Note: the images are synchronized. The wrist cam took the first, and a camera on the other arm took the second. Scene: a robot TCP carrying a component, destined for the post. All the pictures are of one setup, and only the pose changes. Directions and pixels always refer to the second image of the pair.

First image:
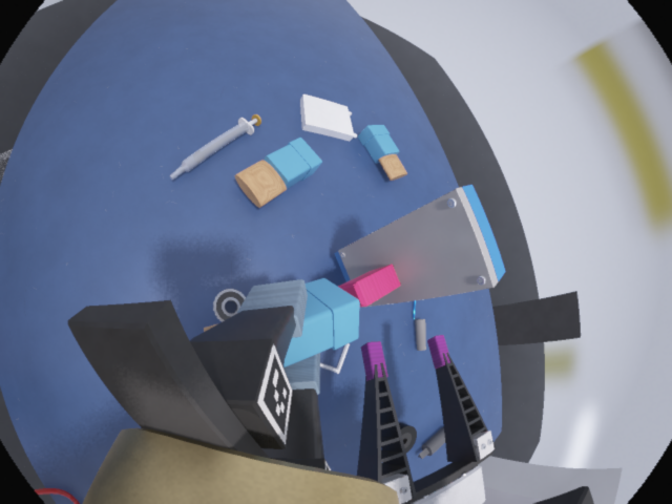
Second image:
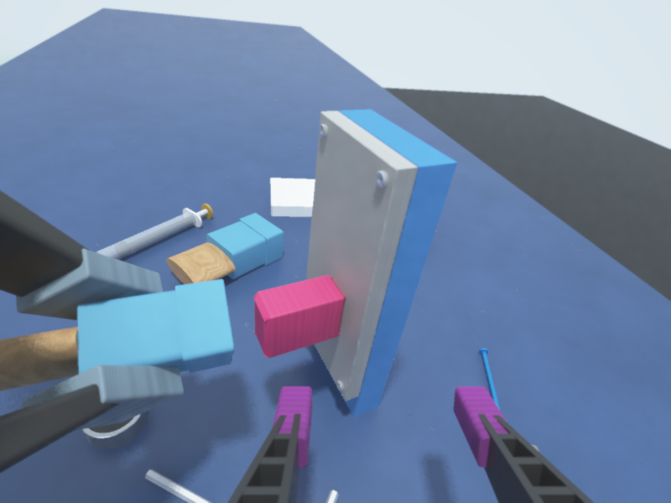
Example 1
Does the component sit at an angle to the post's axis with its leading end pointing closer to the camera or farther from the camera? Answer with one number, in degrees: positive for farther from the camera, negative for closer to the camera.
-4

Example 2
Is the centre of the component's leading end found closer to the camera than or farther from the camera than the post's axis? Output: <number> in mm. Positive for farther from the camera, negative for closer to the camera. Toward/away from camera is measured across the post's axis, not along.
-7

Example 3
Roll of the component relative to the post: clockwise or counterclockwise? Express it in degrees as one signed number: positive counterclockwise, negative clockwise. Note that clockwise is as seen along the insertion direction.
-30

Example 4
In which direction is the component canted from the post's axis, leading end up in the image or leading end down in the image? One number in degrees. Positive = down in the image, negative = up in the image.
5

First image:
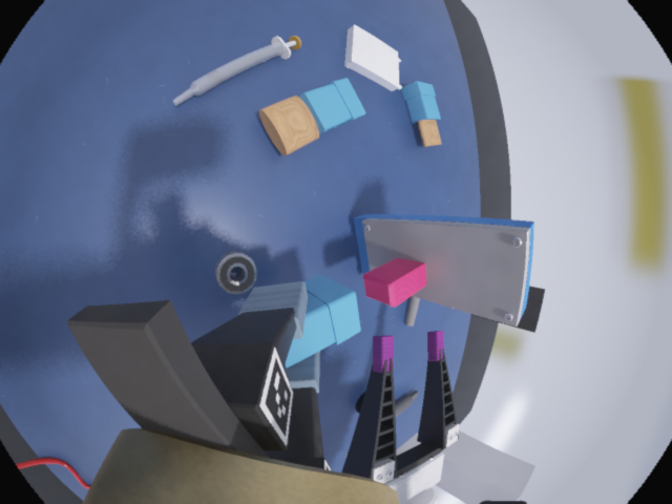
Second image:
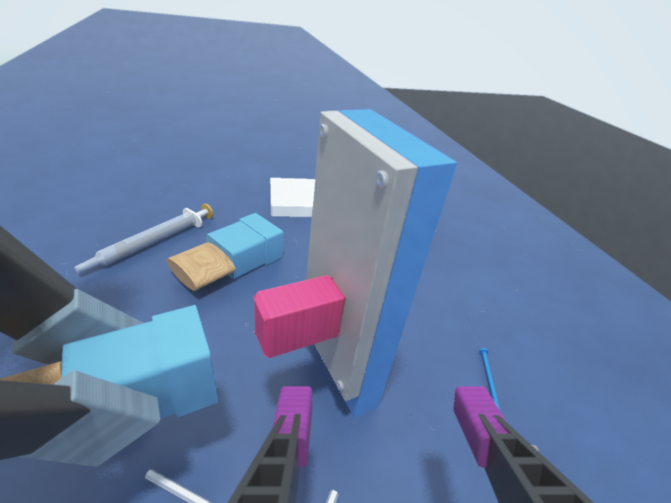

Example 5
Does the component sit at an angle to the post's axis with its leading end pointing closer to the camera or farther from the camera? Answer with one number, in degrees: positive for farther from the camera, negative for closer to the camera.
-1

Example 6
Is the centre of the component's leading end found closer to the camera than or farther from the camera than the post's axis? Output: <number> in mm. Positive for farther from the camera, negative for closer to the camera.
6

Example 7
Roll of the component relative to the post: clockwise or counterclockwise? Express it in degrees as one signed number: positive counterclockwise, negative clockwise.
-3

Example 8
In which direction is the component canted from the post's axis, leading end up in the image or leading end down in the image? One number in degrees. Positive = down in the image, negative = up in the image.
-1

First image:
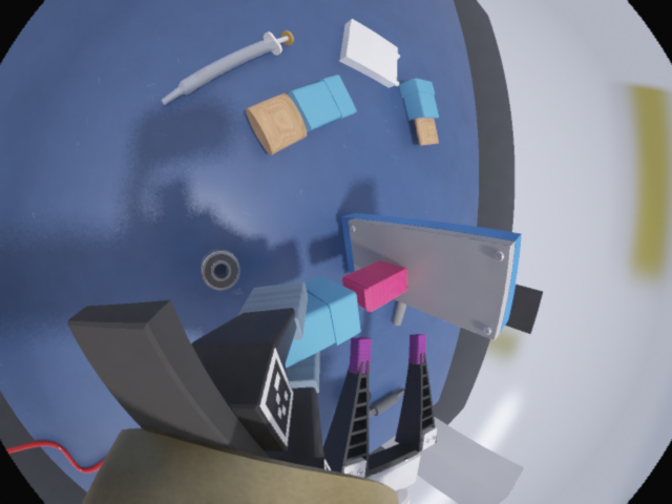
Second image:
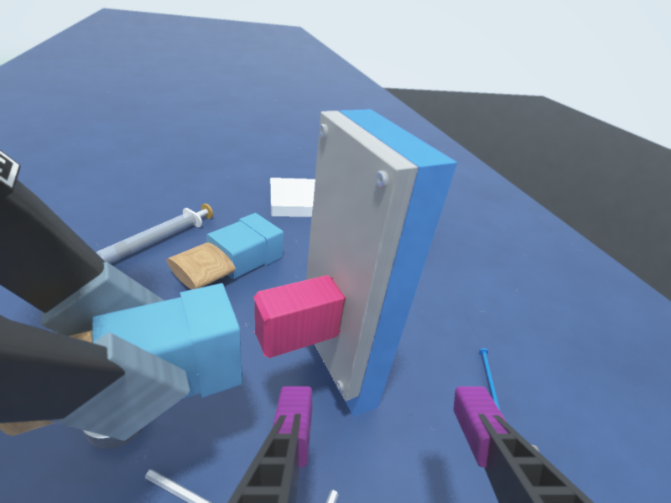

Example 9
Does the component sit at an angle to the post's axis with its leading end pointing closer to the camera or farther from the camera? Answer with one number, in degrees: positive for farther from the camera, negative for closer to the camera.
0

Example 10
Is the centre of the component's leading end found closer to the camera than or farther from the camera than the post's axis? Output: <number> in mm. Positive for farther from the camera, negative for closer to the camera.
0

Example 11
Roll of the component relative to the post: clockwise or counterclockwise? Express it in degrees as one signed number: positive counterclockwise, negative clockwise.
0

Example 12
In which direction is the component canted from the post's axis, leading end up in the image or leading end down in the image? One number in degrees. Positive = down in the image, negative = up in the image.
0

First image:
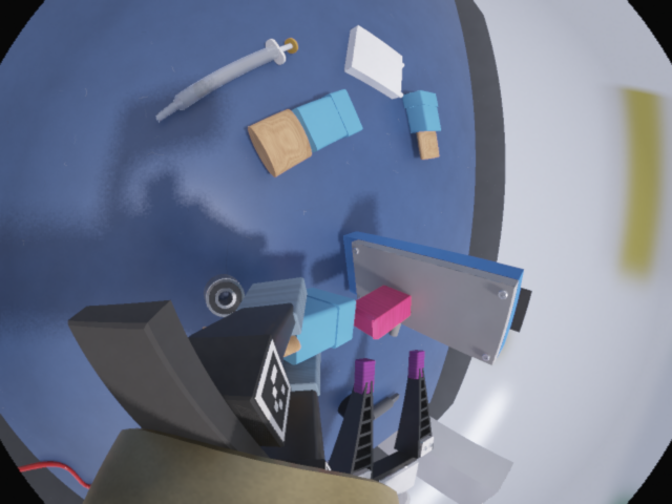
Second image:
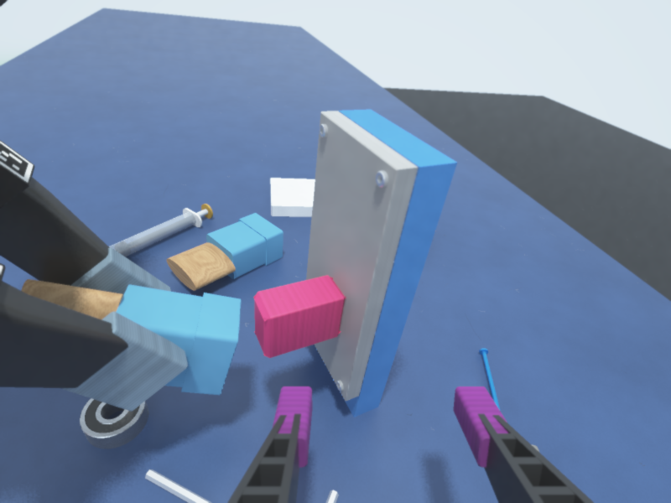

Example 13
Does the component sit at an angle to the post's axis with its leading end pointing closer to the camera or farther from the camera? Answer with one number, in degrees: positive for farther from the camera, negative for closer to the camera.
0

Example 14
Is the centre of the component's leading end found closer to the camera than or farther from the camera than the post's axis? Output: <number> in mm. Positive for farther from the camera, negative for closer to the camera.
15

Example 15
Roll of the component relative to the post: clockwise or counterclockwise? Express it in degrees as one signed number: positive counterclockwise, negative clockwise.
2

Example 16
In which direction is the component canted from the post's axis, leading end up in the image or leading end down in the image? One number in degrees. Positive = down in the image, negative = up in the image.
24

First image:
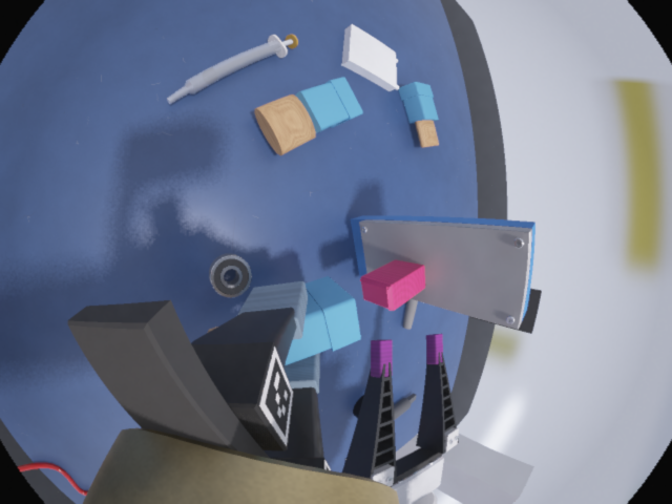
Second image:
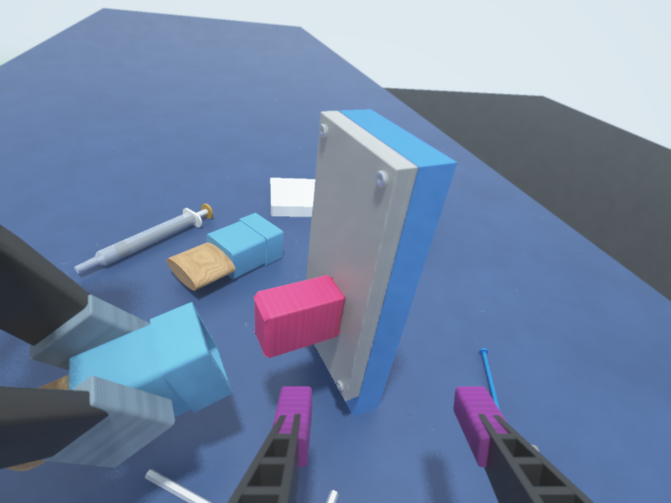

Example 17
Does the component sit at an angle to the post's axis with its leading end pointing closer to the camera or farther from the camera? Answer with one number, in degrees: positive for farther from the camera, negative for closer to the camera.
-10

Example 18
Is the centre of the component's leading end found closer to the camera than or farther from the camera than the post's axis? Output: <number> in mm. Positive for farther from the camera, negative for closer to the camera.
4

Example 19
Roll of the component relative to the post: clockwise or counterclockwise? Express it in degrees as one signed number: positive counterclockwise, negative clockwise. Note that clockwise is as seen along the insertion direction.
-3

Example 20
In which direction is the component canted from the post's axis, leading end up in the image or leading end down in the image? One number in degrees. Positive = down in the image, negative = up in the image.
-9

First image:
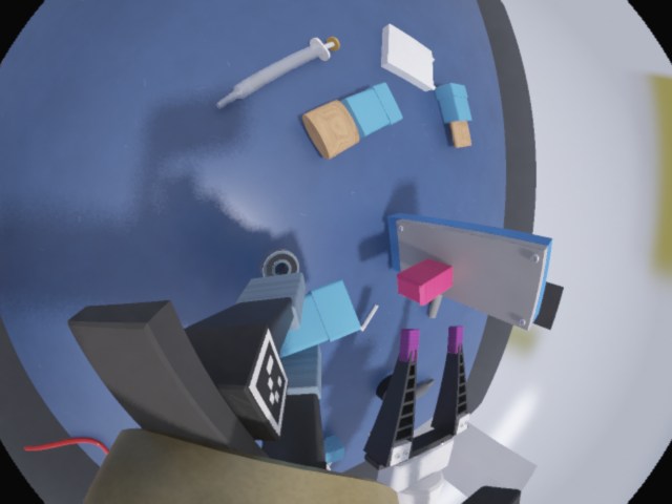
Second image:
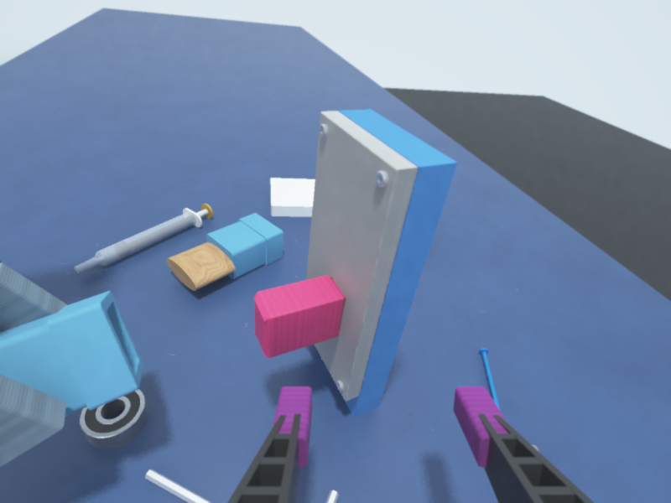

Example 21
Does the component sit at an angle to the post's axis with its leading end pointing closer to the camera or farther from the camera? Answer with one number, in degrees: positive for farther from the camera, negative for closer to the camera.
-5

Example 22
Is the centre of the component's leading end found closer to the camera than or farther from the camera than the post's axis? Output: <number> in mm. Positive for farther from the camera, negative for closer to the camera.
8

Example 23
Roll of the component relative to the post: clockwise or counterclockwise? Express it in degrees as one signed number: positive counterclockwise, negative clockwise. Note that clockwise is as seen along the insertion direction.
32

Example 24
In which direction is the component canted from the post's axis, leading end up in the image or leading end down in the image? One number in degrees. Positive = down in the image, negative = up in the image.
-8
